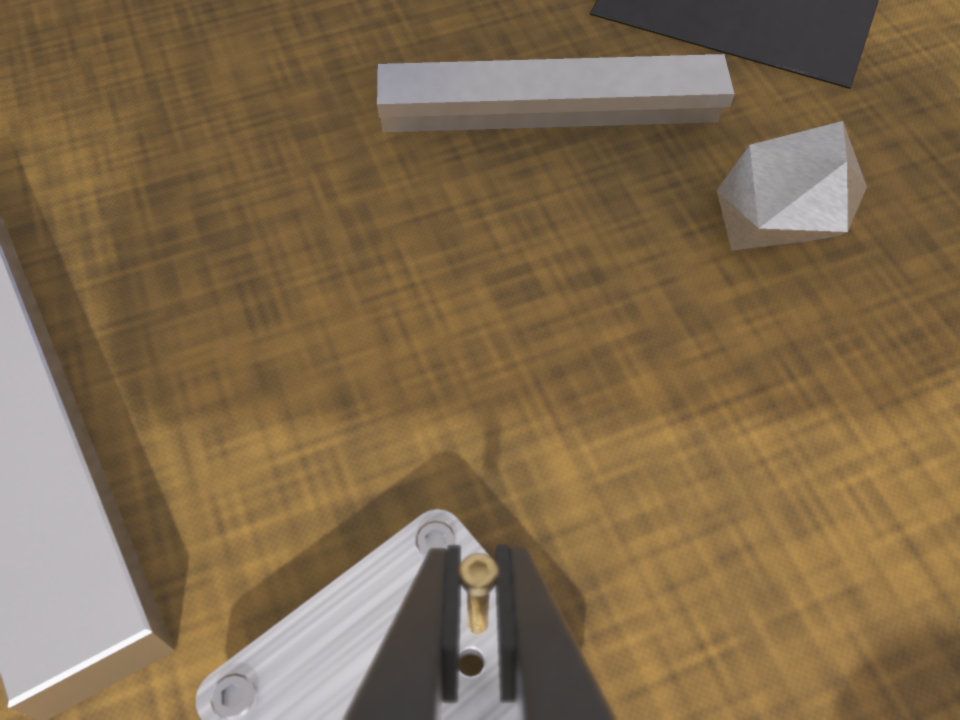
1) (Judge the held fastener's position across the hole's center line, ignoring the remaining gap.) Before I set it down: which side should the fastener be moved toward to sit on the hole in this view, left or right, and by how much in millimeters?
Left, 1 millimeter
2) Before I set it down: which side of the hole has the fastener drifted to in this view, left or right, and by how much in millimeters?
Right, 1 millimeter
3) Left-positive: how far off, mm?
-1 mm
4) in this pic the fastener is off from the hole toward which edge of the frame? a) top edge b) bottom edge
a
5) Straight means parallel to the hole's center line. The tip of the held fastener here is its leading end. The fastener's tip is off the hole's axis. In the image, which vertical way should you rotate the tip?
Up
